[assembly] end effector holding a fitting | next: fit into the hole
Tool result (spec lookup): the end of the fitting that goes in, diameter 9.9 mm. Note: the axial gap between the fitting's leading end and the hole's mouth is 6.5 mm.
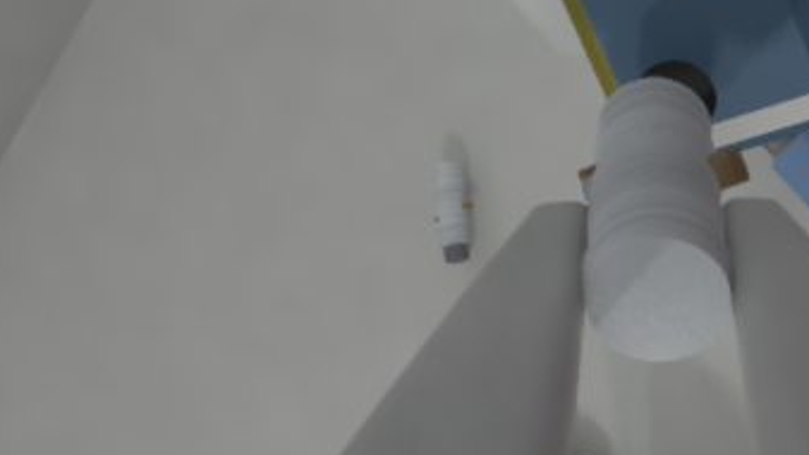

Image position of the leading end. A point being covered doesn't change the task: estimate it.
(653, 111)

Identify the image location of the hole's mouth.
(676, 98)

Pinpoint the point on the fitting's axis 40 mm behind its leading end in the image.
(658, 297)

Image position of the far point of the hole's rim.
(662, 132)

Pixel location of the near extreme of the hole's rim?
(689, 63)

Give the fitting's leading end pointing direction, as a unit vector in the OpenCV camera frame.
[0.02, -0.38, 0.92]

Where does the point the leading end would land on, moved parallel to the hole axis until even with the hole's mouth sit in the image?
(661, 91)

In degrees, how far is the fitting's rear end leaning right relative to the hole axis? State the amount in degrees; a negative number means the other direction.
+9

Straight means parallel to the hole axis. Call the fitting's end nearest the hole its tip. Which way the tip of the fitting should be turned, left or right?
It should be turned to the right.

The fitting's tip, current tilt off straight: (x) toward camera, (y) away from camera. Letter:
y

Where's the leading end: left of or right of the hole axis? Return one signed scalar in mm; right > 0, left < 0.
-2

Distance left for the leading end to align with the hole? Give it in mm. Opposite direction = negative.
-2

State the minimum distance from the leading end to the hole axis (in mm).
2 mm
